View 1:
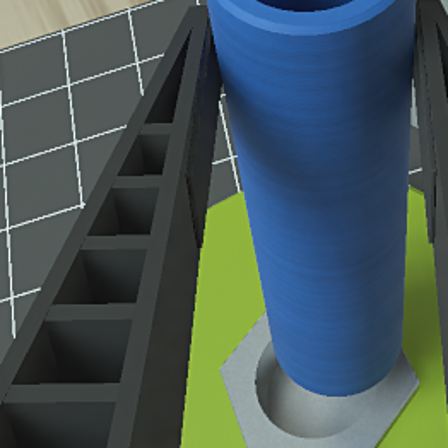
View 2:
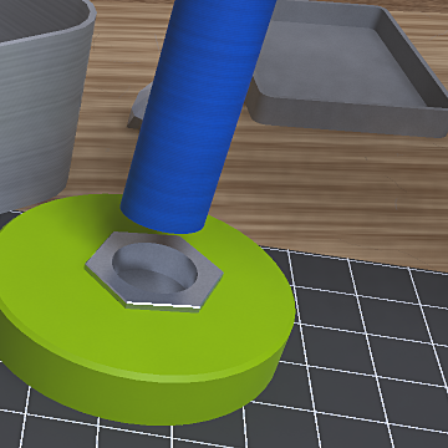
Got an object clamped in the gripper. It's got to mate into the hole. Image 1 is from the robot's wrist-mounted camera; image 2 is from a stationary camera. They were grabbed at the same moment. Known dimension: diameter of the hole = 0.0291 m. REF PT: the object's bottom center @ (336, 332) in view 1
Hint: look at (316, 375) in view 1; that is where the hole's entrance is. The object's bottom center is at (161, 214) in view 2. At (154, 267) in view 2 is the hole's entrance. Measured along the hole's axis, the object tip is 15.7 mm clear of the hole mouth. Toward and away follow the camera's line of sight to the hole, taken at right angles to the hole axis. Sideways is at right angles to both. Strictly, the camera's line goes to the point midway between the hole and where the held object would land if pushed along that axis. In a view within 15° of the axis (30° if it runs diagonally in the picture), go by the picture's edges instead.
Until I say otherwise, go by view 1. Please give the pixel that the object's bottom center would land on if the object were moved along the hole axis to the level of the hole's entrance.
(350, 360)
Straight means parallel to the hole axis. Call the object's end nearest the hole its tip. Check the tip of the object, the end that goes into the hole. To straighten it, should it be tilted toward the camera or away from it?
Toward the camera
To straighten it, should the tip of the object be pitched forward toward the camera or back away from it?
The tip should be pitched forward toward the camera.
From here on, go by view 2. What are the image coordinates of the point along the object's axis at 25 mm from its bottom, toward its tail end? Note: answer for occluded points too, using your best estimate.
(182, 143)
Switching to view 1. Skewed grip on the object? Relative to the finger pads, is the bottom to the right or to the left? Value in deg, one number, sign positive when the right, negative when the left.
0
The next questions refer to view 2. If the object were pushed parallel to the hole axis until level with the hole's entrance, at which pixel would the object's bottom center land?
(152, 252)
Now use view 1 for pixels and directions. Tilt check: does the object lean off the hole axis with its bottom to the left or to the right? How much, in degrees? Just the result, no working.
8° left
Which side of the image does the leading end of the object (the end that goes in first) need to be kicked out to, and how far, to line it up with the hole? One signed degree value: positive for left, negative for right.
-8°
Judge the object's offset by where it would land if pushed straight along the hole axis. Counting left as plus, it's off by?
-8 mm
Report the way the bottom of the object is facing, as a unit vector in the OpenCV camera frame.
[0.06, 0.60, 0.80]
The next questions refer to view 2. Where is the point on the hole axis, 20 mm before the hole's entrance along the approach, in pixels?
(167, 217)
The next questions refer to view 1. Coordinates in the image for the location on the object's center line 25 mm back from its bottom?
(333, 283)
